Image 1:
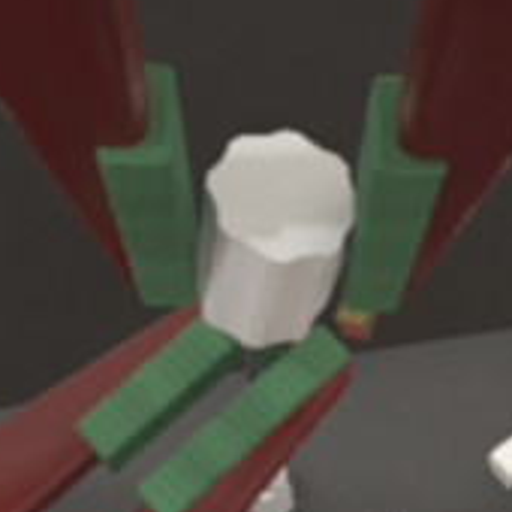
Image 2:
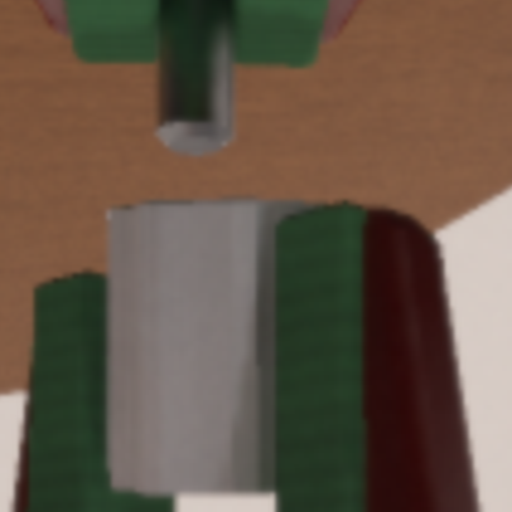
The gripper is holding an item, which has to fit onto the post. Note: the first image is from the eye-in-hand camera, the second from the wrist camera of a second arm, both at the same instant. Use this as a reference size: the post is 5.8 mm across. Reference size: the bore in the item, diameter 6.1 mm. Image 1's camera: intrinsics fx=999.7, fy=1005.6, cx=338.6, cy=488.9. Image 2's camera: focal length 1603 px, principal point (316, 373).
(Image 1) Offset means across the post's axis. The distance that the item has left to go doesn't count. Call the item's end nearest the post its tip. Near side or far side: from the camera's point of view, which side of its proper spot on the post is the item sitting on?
Far side
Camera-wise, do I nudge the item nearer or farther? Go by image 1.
nearer
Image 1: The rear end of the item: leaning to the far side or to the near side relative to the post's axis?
far side
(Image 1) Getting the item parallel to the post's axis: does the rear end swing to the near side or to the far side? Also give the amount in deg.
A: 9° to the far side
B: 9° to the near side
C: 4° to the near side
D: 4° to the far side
B
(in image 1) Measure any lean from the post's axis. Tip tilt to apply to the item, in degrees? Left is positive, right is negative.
-8°
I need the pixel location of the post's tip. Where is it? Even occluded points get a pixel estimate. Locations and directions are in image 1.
(262, 322)
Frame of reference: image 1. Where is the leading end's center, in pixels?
(259, 289)
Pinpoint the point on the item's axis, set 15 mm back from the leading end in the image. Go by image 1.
(277, 223)
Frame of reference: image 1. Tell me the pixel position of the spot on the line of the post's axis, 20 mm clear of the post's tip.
(262, 261)
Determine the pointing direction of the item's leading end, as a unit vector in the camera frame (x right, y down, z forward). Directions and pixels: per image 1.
[-0.21, 0.34, 0.91]
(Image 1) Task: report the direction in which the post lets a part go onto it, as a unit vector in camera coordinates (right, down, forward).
[-0.07, 0.19, 0.98]
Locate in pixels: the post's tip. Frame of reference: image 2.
(195, 145)
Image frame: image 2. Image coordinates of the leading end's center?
(227, 209)
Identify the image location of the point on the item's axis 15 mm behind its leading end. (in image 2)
(229, 411)
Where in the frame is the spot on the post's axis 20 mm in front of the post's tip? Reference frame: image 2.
(193, 414)
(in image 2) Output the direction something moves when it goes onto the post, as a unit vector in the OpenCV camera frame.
[-0.01, -0.98, 0.20]
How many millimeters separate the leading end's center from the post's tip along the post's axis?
4 mm
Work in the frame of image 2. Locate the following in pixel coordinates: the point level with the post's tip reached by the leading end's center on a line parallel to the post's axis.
(228, 154)
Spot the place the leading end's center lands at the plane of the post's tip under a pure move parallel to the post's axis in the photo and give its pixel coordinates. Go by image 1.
(260, 301)
